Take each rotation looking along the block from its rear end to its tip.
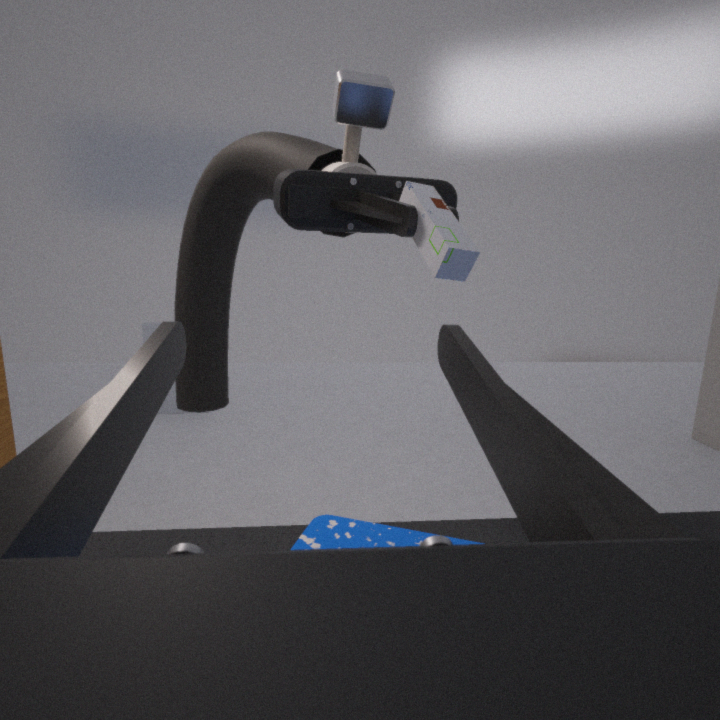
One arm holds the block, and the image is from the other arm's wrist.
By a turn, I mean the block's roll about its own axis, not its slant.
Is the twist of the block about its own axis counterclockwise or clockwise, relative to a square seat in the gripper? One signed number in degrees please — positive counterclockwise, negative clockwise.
7
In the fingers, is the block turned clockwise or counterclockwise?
Counterclockwise
